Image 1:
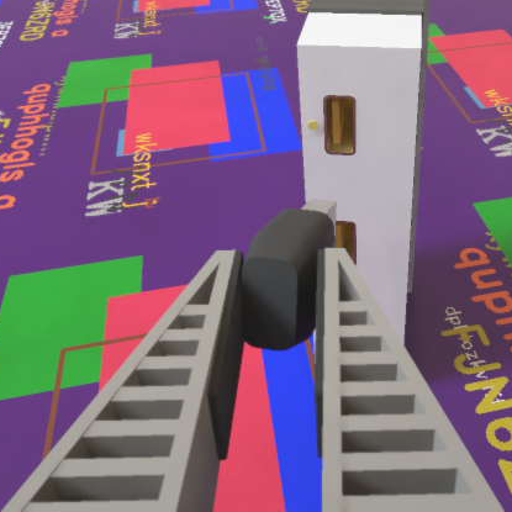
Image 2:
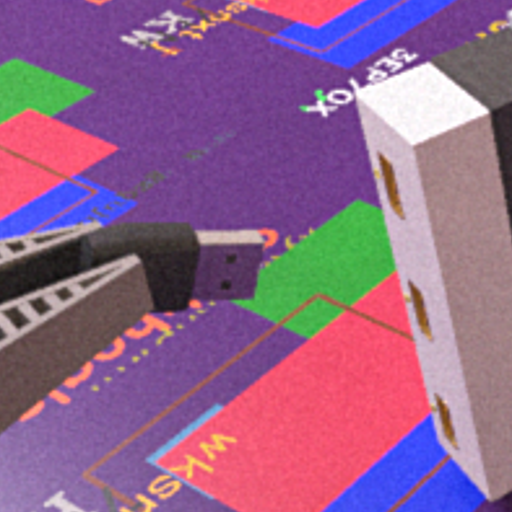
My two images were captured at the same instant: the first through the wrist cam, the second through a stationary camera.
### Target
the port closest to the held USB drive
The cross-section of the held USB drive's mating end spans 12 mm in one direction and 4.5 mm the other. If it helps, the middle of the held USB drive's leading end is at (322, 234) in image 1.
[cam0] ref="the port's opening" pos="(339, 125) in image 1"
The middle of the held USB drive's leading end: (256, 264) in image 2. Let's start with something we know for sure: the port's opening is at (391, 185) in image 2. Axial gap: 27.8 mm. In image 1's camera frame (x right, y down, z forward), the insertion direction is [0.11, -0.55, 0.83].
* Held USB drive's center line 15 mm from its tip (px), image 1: (298, 265)
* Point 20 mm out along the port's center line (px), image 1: (327, 187)
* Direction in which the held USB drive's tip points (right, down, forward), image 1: [0.20, -0.15, 0.97]
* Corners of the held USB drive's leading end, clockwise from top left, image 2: (258, 229), (266, 241), (254, 299), (247, 287)
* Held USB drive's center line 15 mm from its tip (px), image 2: (171, 267)
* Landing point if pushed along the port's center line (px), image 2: (395, 202)
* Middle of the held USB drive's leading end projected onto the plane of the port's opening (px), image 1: (339, 142)

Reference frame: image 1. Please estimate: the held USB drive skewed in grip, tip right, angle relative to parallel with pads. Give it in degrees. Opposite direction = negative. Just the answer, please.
+12

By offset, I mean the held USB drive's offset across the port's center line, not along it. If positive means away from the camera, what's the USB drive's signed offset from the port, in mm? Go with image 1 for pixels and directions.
+3.9 mm

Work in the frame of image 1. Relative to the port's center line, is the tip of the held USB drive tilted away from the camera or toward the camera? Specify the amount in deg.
23° away

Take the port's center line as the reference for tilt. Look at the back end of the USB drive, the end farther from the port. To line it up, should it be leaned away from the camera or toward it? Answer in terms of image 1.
Away

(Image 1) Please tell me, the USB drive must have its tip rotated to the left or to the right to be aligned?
To the left.

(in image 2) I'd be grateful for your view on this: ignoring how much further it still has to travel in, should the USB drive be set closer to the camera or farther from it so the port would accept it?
closer

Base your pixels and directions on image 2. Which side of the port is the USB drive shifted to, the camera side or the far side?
The far side, 2.4 mm.
